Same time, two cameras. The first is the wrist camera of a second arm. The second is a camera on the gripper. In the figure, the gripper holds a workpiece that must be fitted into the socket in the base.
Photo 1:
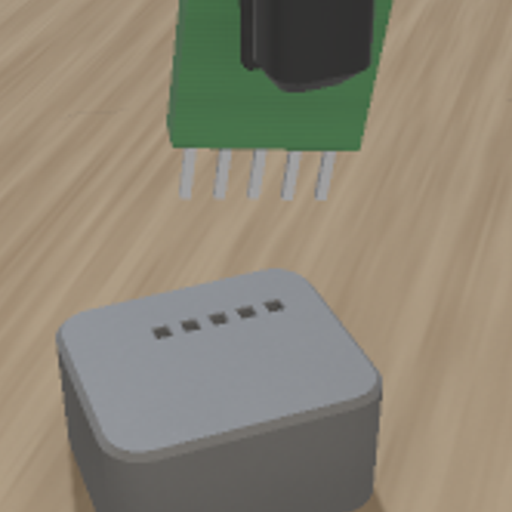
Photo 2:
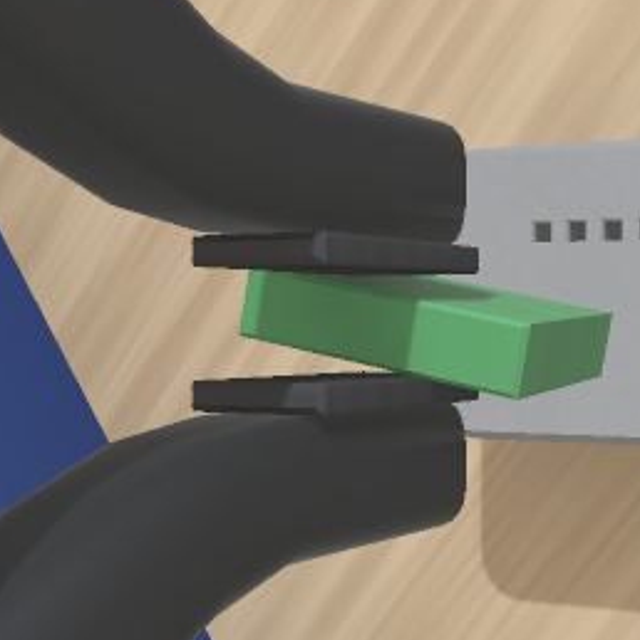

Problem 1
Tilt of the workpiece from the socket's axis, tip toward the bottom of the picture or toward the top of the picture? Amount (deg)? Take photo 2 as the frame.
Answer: 2° up
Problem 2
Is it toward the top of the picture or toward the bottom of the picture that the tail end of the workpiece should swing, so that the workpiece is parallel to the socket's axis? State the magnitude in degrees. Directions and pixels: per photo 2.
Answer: 2° up
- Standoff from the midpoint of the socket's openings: 20.6 mm
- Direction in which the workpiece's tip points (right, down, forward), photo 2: [0.29, -0.04, 0.95]
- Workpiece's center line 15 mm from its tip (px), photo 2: (437, 323)
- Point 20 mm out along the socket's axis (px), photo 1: (216, 169)
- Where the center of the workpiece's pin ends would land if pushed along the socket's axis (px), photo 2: (623, 316)
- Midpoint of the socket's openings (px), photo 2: (611, 230)
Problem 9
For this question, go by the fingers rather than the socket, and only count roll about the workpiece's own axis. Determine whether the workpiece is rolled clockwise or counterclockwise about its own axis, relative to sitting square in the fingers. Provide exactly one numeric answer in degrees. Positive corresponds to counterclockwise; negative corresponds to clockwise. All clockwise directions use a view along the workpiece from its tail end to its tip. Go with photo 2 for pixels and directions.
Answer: -12
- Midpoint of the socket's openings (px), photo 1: (218, 318)
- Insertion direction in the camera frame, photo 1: [0.06, 0.79, 0.60]
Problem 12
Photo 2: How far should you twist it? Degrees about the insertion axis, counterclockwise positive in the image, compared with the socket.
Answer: +12
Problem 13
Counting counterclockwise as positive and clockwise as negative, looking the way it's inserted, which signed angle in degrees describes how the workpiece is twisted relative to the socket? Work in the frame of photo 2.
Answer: -12°
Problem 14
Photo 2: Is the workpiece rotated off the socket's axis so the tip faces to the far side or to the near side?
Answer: Far side
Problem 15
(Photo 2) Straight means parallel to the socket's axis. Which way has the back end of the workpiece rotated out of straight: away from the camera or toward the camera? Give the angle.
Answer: Toward the camera, 8°
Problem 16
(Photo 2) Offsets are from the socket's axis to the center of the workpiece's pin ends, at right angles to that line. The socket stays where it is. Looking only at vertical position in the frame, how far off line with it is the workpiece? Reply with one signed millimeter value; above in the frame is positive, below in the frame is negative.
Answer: -7.5 mm
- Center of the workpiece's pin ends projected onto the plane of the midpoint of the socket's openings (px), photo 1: (252, 354)
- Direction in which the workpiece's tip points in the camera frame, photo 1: [-0.07, 0.79, 0.61]
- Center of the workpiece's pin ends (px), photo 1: (252, 196)
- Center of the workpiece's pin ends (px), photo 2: (516, 314)
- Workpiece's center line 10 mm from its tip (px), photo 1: (267, 107)
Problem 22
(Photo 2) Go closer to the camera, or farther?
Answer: Farther.
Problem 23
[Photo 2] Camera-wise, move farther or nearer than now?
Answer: Farther
